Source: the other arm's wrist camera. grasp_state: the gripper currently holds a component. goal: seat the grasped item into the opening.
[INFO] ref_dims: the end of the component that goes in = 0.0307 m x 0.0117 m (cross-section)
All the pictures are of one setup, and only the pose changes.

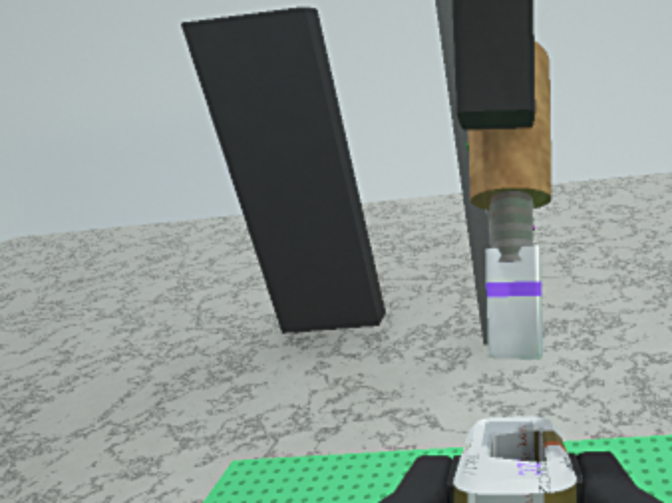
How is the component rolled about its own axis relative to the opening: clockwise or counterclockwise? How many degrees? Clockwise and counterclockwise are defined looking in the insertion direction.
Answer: 0°
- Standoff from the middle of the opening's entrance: 21.6 mm

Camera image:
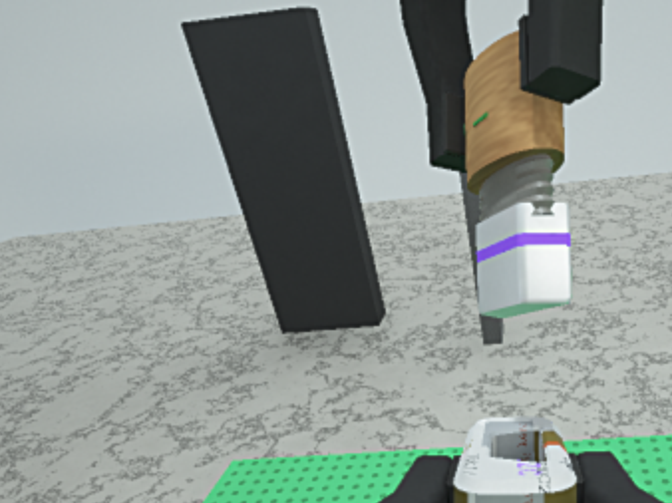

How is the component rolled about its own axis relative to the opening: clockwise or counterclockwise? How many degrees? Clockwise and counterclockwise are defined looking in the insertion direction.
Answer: Counterclockwise, 33°
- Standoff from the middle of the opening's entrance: 31.3 mm

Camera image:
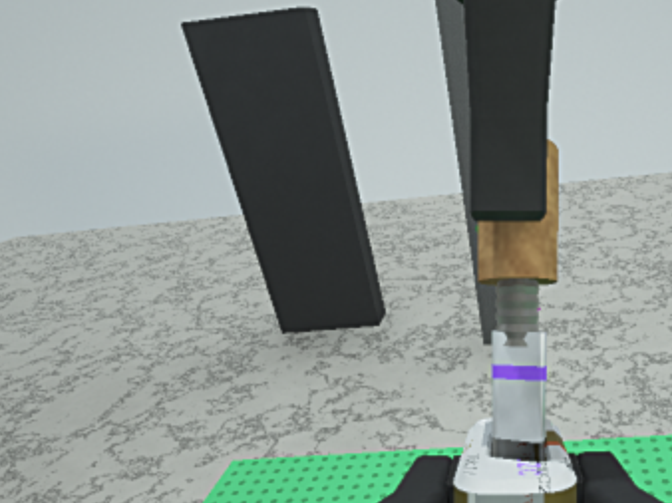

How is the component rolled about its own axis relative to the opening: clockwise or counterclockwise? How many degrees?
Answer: Counterclockwise, 1°
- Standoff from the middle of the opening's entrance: 3.3 mm

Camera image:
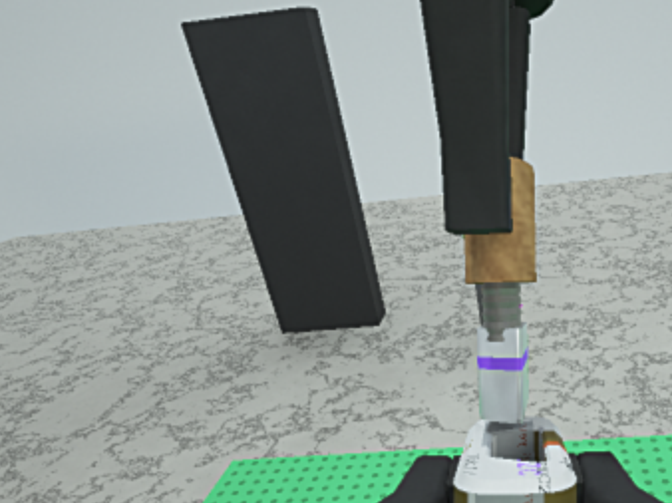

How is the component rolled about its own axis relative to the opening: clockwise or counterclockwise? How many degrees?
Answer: Clockwise, 4°
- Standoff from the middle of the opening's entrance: 3.6 mm

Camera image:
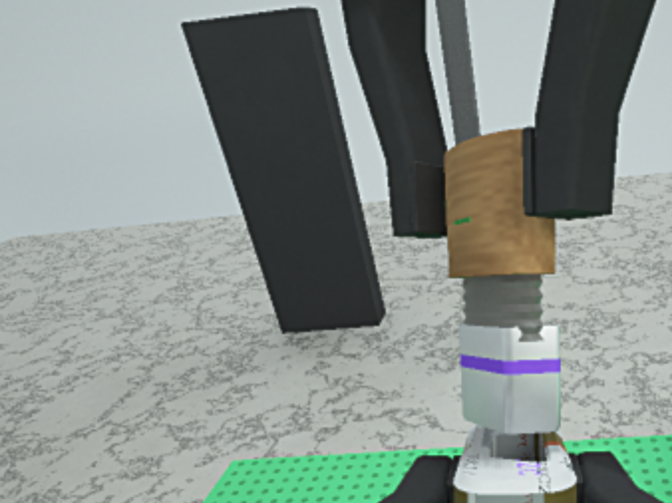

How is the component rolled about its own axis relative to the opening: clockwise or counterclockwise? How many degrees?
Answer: Counterclockwise, 34°
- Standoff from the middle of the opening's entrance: 4.9 mm

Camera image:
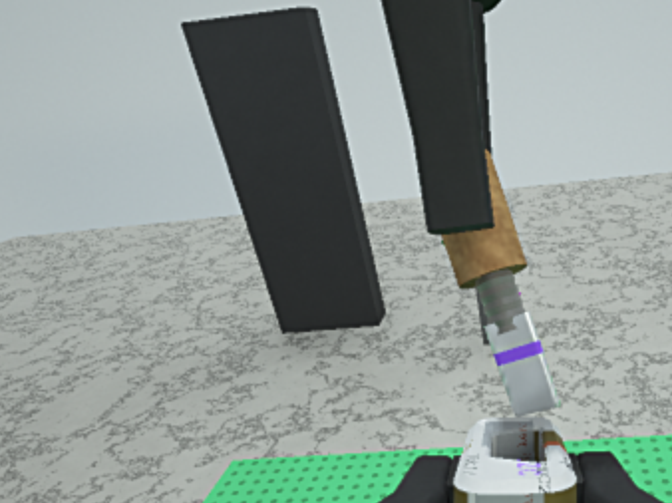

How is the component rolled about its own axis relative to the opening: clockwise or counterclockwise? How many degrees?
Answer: Clockwise, 1°
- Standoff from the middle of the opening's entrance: 6.6 mm

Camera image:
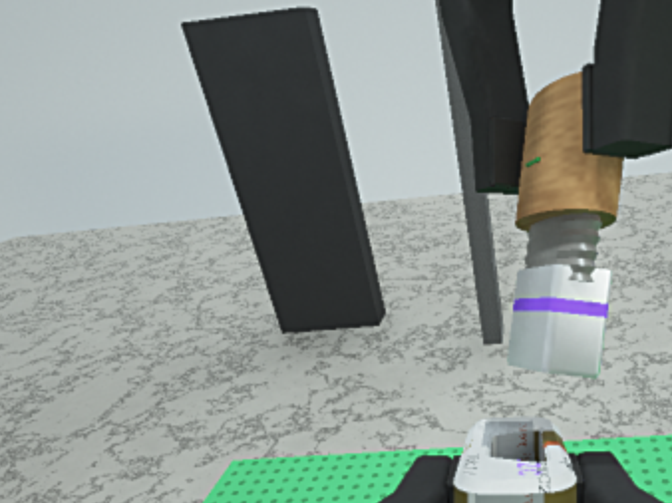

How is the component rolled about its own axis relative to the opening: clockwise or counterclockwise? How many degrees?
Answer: Counterclockwise, 24°
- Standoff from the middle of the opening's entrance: 17.3 mm

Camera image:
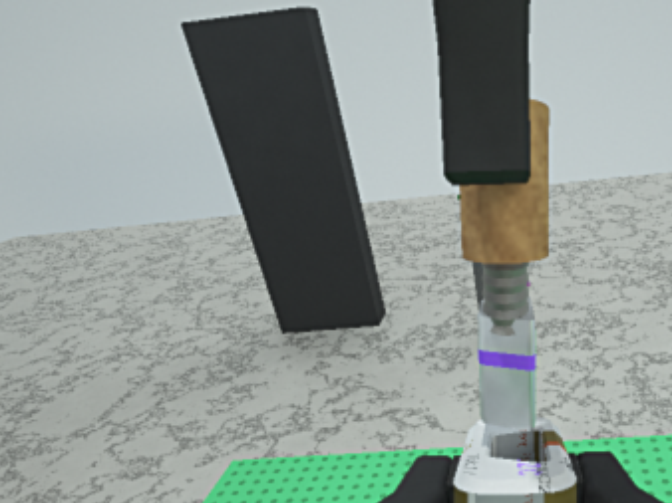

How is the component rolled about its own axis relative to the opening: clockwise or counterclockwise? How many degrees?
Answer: 0°
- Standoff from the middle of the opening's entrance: 9.5 mm
